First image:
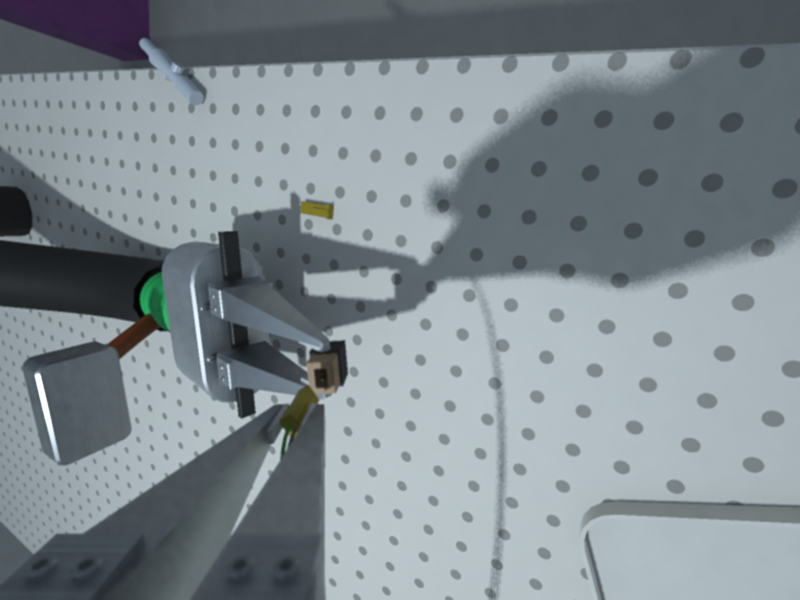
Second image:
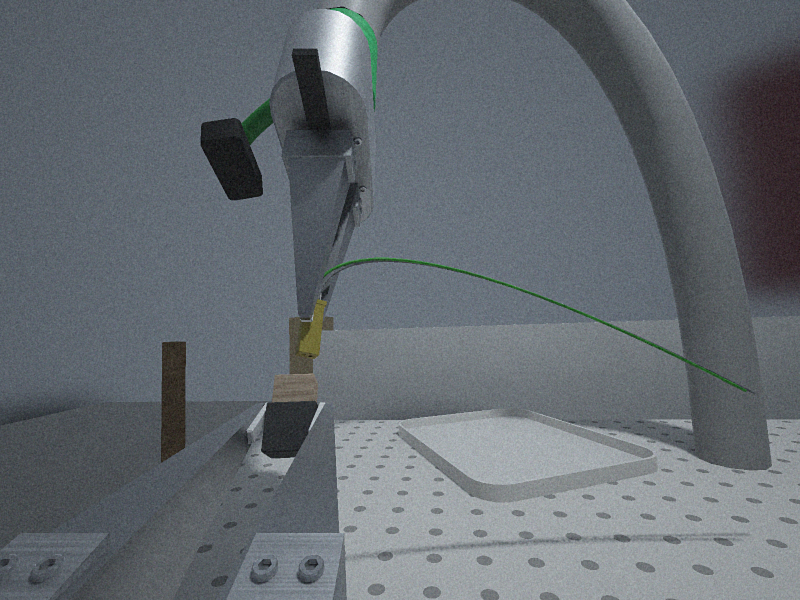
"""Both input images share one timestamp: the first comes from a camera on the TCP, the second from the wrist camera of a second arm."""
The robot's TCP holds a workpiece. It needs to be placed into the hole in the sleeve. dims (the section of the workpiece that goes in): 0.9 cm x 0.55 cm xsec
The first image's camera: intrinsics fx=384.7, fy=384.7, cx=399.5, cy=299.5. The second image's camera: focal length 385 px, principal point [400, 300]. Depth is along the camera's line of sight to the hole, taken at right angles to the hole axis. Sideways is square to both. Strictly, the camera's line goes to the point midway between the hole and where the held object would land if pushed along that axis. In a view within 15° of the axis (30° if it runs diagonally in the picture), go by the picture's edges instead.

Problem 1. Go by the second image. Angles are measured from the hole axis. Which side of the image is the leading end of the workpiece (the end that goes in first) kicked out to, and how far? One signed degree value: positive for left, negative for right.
3°

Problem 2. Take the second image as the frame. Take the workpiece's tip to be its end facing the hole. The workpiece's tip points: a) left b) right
a

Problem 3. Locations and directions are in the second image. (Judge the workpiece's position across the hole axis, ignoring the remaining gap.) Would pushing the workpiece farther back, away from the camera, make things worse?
No

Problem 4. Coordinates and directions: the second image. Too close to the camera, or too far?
Too close.

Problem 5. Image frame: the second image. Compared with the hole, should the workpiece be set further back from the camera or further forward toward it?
Further back

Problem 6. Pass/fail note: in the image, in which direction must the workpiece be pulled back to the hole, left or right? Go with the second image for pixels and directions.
Left
